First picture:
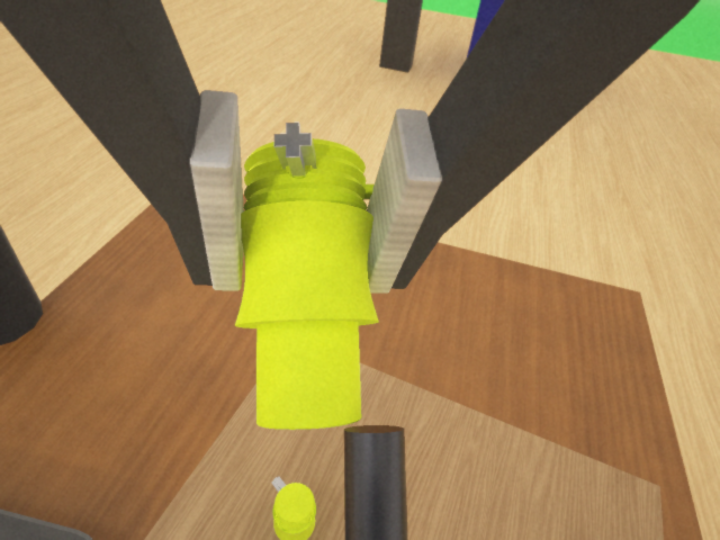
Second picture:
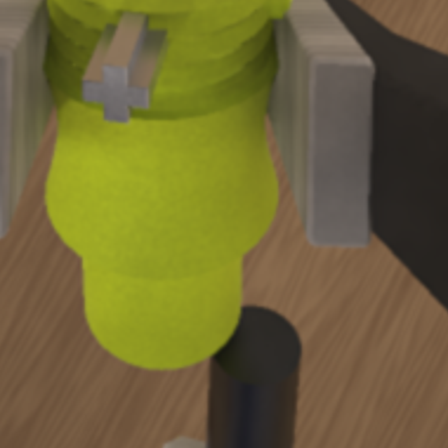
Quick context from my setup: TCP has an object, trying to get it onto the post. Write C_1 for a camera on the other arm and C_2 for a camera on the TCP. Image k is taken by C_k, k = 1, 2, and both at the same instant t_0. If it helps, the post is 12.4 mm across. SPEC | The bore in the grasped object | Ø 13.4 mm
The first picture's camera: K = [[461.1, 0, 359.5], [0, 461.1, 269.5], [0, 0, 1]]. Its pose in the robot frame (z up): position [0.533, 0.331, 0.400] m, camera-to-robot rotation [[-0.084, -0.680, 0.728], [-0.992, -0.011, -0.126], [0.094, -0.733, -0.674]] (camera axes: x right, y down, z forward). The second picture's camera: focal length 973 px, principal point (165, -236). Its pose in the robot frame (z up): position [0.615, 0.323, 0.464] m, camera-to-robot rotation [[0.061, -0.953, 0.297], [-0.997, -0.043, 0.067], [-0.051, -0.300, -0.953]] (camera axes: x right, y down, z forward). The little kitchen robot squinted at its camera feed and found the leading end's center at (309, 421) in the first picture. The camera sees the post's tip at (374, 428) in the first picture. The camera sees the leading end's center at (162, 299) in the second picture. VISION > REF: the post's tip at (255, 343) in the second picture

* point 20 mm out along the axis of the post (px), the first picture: (372, 331)
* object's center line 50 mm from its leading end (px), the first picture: (306, 196)
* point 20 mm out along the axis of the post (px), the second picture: (263, 225)
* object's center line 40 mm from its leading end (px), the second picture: (161, 60)
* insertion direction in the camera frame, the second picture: [-0.02, 0.95, 0.31]
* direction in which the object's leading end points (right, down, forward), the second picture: [0.01, 0.94, 0.33]
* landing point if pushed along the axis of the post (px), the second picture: (162, 307)
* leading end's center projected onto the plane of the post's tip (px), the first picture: (309, 428)

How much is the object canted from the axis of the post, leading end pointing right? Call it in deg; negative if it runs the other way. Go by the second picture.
+1

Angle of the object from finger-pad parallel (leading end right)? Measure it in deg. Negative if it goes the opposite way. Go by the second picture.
+1

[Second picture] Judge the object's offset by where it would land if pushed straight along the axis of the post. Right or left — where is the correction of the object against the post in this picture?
Right

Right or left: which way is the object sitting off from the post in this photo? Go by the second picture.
left

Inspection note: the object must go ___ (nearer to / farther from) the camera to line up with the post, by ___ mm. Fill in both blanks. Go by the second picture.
Nearer to, 5 mm

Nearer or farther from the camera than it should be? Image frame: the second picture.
farther

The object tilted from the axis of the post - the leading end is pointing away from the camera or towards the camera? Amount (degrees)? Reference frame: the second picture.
away, 1°
